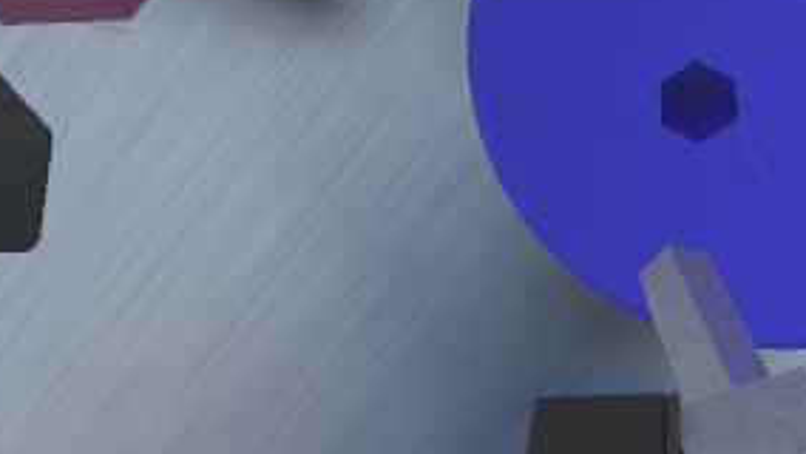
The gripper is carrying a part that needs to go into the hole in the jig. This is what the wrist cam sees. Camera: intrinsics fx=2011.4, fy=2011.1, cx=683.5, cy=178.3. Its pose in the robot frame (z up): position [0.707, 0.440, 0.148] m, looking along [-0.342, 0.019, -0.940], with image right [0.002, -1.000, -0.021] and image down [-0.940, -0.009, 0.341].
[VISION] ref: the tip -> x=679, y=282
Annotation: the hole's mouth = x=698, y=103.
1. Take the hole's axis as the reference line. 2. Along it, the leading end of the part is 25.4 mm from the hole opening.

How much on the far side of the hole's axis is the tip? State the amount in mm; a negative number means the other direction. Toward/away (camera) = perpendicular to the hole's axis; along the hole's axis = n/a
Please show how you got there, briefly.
Tip at x=679, y=282, hole at x=698, y=103
Gap along the axis ≈ 25.4 mm
Pushed straight in, it lands at x=685, y=181
Its miss has a component of 78.9 px further from the camera
Scale that way ≈ 9.66 px/mm
Offset = 78.9 / 9.66 = 8.2 mm
Answer: 8.2
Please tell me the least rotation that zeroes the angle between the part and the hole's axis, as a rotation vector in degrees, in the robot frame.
[-11, -1, 0]
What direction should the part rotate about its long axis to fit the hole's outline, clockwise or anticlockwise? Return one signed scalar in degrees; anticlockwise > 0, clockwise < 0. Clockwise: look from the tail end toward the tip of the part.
-12
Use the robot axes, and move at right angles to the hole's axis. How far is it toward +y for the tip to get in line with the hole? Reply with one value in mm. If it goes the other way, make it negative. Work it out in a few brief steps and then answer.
Move to the right ≈ 0.9 mm, along [-0.05, -1.00, 0.00]
Move further from the camera ≈ -8.2 mm, along [-1.00, 0.05, 0.00]
y: 0.9 × -1.0 + -8.2 × 0.05 = -1.3 mm
Answer: -1.3
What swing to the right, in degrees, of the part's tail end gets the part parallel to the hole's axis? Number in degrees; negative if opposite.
-11
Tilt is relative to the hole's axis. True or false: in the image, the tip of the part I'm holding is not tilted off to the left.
False
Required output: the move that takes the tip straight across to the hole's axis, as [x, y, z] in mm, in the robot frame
[8.1, -1.3, 0.0]
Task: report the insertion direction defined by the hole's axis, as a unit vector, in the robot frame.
[0.00, 0.00, -1.00]
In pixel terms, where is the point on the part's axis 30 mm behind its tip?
x=747, y=433
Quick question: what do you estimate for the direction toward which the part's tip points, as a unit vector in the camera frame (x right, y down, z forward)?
[-0.17, -0.32, 0.93]
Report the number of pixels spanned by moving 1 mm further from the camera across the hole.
9.8
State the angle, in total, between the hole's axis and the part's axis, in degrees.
11 deg
